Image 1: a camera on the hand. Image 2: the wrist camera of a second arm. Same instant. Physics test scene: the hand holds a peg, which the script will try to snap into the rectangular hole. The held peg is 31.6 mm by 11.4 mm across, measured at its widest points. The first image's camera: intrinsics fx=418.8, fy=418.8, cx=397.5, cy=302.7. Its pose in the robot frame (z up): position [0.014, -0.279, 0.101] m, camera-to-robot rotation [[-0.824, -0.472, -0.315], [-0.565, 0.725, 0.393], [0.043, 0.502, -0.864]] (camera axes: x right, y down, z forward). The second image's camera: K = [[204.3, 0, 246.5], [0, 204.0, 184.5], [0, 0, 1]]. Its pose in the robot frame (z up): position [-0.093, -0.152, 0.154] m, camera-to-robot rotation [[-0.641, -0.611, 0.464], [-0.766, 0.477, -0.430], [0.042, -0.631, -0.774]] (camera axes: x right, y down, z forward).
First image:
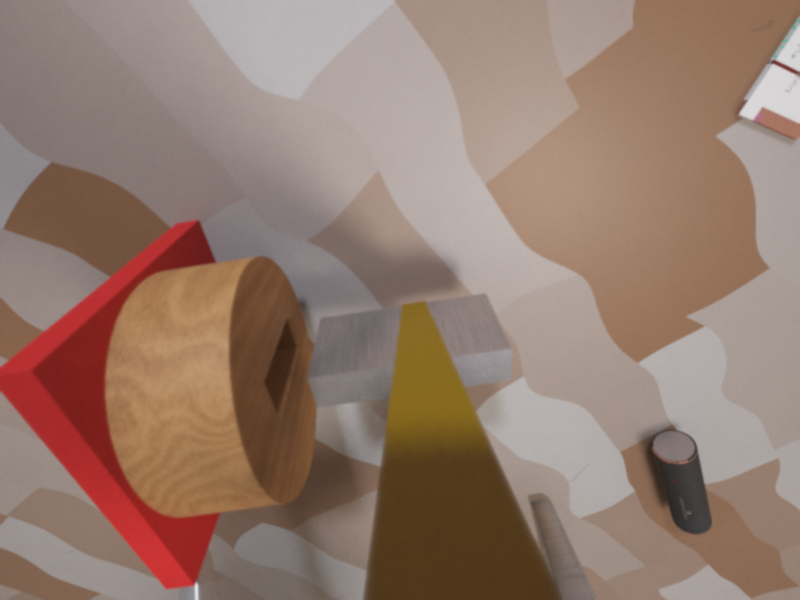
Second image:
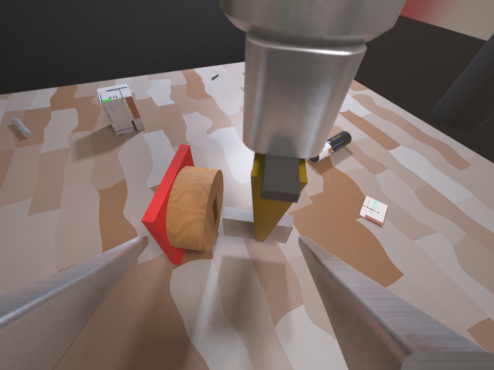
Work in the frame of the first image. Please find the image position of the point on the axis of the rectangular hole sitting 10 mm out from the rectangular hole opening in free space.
(317, 357)

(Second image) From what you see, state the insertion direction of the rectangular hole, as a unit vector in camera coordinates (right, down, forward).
[-0.99, -0.12, 0.05]

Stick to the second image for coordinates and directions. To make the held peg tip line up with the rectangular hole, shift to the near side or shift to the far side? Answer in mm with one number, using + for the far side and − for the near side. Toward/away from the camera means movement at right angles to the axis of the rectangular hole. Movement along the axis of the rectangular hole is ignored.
-3.0

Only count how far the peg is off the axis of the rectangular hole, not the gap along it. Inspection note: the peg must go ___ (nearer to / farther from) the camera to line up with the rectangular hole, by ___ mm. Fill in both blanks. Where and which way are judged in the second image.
Nearer to, 3.0 mm

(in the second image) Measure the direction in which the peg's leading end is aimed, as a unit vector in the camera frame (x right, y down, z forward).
[-0.99, -0.12, 0.05]

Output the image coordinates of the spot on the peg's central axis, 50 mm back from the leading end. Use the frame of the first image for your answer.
(474, 336)

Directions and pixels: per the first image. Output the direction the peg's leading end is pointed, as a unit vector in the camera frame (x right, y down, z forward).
[-0.99, 0.15, 0.04]

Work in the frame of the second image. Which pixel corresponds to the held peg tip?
(224, 221)

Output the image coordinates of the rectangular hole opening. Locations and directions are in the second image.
(216, 210)

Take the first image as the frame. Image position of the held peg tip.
(318, 359)

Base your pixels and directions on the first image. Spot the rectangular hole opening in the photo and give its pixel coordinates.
(284, 362)

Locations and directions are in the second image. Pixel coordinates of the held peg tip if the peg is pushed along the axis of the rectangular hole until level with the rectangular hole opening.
(215, 220)

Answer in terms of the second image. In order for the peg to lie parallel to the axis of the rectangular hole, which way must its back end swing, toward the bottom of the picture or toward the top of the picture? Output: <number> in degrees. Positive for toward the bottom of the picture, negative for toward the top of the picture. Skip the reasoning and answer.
0

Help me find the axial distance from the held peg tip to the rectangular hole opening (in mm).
8.2 mm

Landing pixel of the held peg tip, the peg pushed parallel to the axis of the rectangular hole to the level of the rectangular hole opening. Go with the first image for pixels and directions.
(293, 363)
